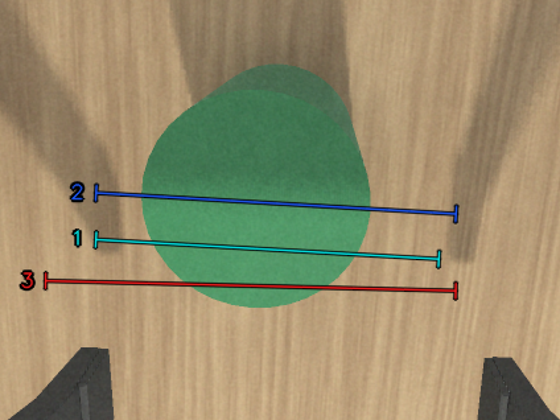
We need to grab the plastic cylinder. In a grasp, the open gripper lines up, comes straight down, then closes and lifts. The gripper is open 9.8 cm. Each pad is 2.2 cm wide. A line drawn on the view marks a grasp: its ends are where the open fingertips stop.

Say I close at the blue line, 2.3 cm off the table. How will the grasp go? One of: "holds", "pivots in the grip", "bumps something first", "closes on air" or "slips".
holds
